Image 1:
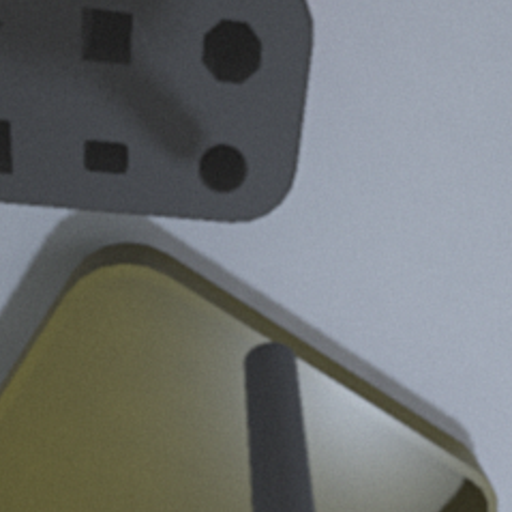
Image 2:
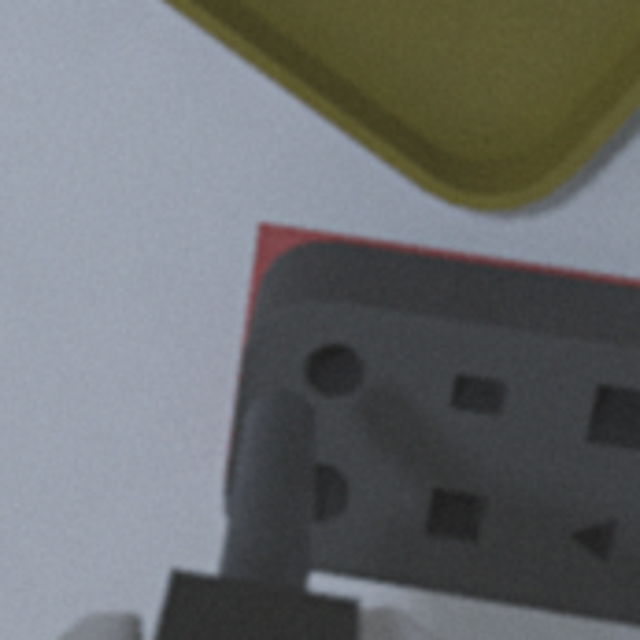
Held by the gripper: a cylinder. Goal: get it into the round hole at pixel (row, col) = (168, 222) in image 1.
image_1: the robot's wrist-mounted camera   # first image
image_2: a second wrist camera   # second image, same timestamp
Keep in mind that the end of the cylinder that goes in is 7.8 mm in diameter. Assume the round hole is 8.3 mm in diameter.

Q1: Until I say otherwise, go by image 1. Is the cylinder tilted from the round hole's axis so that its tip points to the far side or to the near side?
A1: Near side
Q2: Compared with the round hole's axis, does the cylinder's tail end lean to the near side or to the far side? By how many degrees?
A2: Far side, 8°
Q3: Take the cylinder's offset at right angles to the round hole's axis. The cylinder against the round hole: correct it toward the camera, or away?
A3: toward the camera
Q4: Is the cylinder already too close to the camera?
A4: No
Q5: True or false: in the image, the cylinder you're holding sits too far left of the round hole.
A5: False
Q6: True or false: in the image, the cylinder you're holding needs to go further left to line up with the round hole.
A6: True
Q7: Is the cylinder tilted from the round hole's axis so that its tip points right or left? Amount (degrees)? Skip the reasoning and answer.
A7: Right, 3°
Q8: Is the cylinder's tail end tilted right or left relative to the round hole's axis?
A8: Left
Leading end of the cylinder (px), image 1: (270, 363)
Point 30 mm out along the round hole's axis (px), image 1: (231, 236)
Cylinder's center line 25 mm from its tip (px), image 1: (281, 489)
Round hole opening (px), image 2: (335, 372)
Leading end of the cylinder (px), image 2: (281, 423)
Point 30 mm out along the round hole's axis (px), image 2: (325, 481)
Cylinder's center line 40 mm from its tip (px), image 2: (262, 582)
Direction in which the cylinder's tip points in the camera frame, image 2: [0.09, -0.16, 0.98]
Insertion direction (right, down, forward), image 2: [0.12, -0.30, 0.94]
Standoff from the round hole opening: 43.0 mm
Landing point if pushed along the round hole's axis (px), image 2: (305, 276)
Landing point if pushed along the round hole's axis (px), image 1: (249, 244)
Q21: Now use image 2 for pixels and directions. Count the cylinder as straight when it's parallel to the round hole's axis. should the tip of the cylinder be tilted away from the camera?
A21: no
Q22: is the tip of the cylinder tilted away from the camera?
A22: yes
